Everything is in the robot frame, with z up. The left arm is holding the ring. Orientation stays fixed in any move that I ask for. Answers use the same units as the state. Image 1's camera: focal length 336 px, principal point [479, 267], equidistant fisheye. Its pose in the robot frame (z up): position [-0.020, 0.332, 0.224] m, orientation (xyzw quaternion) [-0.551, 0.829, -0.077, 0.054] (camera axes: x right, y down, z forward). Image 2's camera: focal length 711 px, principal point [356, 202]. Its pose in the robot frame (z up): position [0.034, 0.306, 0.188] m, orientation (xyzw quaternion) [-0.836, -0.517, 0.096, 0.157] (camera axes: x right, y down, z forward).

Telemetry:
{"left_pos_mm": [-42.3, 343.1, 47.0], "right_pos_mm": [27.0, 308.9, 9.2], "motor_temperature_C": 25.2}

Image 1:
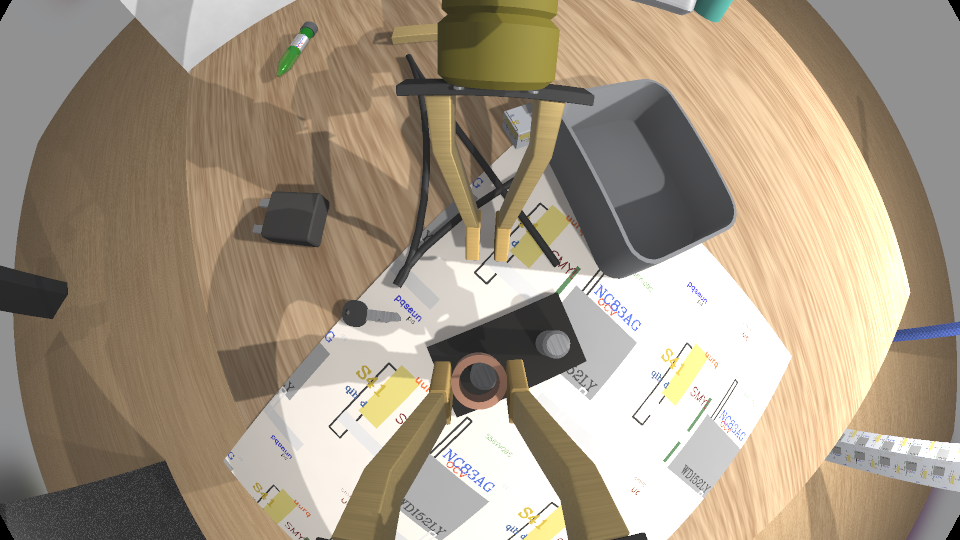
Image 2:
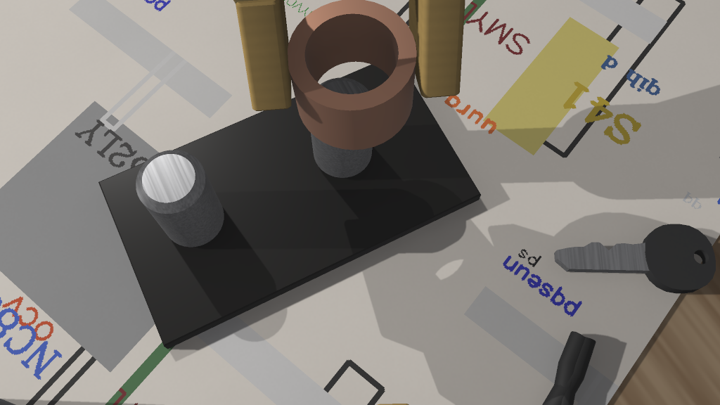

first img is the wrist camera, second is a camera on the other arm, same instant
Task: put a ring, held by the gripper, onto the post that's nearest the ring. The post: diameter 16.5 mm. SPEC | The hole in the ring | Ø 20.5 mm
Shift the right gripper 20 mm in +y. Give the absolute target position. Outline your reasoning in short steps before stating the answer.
Now at [27.0, 308.9, 9.2]
Move by [0.0, 20.0, 0.0]
x: 27.0 + 0.0 = 27.0
y: 308.9 + 20.0 = 328.9
z: 9.2 + 0.0 = 9.2
=> [27.0, 328.9, 9.2]
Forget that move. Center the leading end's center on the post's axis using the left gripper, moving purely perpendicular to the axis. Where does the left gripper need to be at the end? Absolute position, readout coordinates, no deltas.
[-43.4, 339.8, 47.0]
